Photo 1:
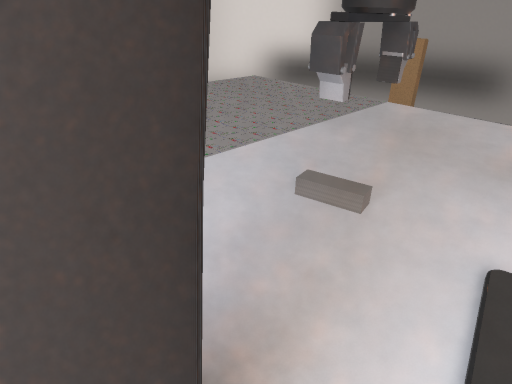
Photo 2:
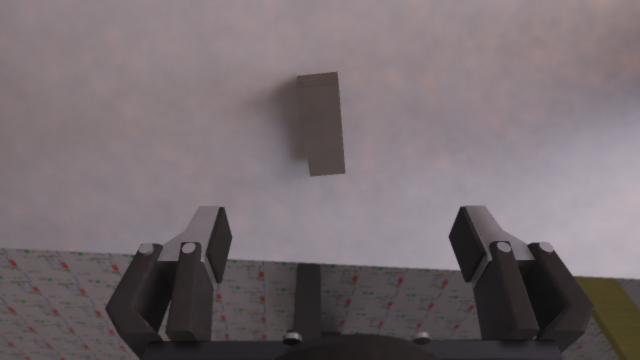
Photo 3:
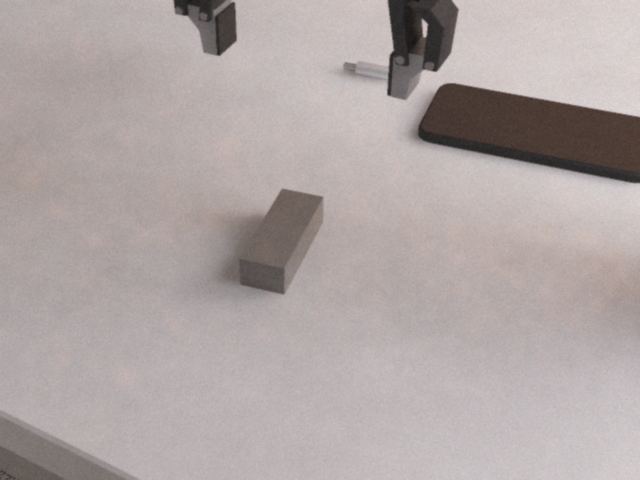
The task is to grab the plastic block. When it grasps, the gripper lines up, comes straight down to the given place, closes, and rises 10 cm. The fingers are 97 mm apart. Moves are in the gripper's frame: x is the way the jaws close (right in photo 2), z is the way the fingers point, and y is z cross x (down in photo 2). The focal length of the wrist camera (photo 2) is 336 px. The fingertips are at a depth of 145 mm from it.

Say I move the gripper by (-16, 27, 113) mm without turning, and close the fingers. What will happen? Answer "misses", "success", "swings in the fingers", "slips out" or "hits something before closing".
success

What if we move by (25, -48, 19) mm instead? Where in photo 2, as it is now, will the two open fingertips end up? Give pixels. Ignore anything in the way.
(281, 101) and (536, 100)
